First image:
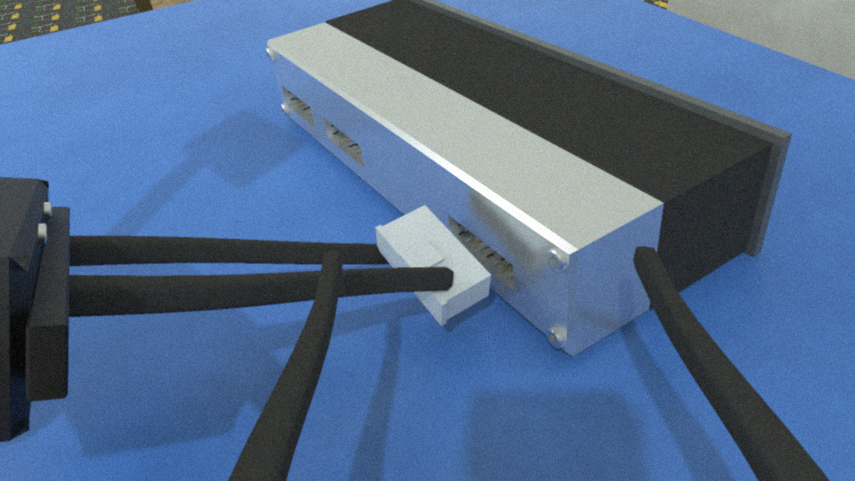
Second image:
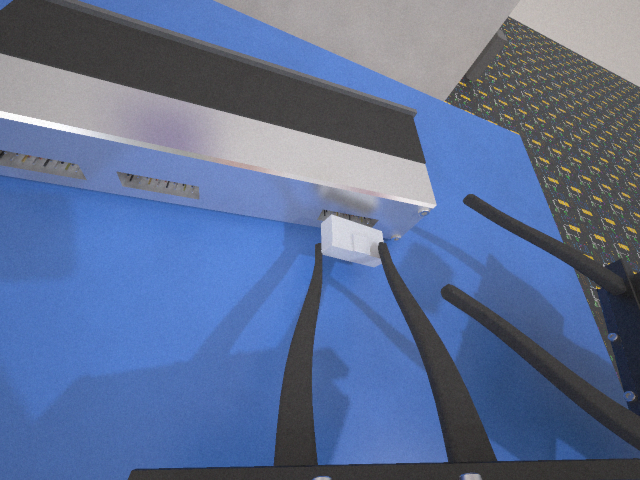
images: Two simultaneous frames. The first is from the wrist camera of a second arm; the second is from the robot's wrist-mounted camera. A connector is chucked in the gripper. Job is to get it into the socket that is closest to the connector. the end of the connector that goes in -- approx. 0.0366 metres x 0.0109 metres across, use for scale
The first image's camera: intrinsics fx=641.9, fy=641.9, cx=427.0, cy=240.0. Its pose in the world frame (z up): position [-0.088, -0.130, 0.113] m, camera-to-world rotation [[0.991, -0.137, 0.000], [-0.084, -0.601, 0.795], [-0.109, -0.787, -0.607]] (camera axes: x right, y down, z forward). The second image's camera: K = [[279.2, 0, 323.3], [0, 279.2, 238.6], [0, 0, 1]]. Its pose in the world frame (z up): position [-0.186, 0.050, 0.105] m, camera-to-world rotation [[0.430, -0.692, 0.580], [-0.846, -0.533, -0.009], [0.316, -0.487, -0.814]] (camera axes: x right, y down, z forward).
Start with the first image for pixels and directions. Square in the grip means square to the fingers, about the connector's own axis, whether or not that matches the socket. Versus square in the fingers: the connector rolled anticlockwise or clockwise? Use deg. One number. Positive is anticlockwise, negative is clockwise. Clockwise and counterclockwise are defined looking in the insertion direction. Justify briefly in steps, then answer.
Across its leading end, its midline runs from (425, 215) to (490, 285)
Square in the fingers, that would run from (430, 238) to (487, 260)
So it's rolled about 32° clockwise
Answer: -32

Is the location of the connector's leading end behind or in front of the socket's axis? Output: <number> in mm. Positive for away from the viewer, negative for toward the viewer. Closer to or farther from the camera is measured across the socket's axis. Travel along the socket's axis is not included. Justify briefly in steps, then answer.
The first image: leading end at (456, 248), socket at (479, 251)
The second image: leading end at (352, 227), socket at (348, 219)
Let g be the gap along the axis, d the offset away from the first image's camera, and s the offset downward in the first image
s ≈ -4.3 mm
In the first image it looks 6.5 mm out along the axis: 0.9 g + 0.43 d = 6.5
In the second image it looks 2.1 mm across the axis (right is positive): -0.95 d + 0.31 s = 2.1
Solving: g = 8.9 mm, d = -3.6 mm
Answer: -3.6

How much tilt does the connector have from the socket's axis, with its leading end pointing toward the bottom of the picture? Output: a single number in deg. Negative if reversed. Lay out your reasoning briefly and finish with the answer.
Leading end at (456, 248)
10 mm back along its center line: (432, 262)
If it were straight, that would be at (431, 261)
The difference has a component of 0.9 px toward the bottom of the picture
At about 3.04 px/mm, that's 0.9 / 3.04 = 0.3 mm
Its rear end leans asin(0.3 / 10) = 2° that way, so its leading end points toward the top of the picture
Answer: -2

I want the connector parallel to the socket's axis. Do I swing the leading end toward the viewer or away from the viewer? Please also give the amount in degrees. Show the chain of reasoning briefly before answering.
If it were straight, the connector would be seen about 66° from end-on
It's seen about 67° from end-on
Its rear end leans 67 - 66 = 1° away from the viewer, so its leading end points toward the viewer
Answer: away, 1°

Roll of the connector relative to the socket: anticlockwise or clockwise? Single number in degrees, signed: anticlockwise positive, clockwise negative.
-13

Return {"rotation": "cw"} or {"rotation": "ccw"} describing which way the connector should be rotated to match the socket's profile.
{"rotation": "ccw"}

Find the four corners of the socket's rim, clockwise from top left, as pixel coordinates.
(447, 214), (513, 265), (514, 291), (450, 239)

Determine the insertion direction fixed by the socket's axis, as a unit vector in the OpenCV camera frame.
[0.83, -0.40, 0.37]

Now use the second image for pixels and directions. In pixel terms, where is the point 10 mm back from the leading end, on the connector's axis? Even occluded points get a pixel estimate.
(353, 242)

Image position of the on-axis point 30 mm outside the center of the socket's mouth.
(351, 263)

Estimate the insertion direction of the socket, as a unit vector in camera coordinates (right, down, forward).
[-0.02, -0.86, 0.51]

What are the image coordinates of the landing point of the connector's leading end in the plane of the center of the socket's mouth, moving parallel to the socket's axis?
(351, 214)

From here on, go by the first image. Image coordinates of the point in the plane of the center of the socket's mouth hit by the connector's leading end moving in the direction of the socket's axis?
(478, 237)
